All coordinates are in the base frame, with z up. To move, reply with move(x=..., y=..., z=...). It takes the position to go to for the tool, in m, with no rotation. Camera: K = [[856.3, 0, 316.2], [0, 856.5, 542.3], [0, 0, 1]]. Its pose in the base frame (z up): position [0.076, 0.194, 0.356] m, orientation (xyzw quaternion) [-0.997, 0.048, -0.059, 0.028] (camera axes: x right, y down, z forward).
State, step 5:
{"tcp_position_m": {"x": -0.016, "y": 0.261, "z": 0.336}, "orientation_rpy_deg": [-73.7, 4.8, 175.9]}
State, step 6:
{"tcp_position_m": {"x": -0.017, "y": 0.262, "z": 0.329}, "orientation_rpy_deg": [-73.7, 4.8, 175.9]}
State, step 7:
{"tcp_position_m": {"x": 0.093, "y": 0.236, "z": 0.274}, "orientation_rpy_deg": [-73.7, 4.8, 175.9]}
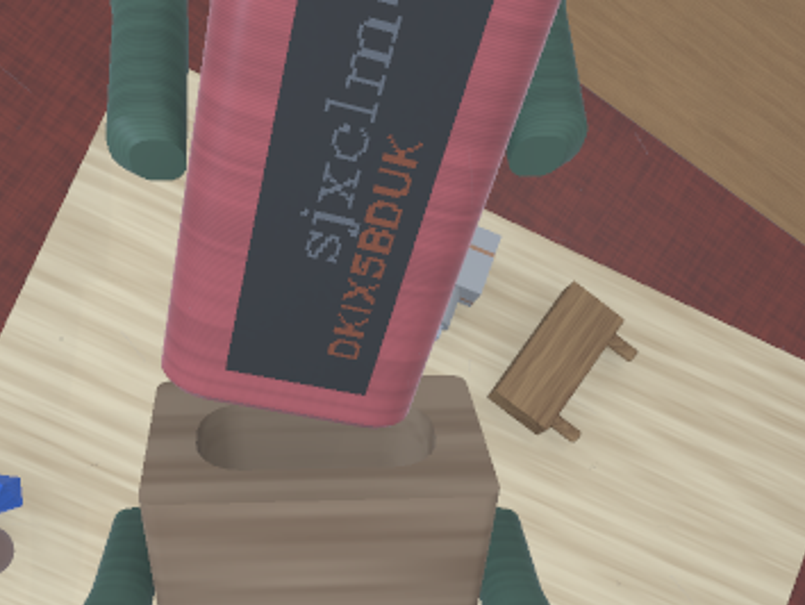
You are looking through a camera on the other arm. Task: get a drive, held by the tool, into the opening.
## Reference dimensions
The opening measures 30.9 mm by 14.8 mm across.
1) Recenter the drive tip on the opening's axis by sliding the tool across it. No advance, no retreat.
move(x=0.097, y=0.237, z=0.273)
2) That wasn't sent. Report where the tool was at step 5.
{"x": -0.016, "y": 0.261, "z": 0.336}
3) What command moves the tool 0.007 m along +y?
move(x=0.093, y=0.243, z=0.274)
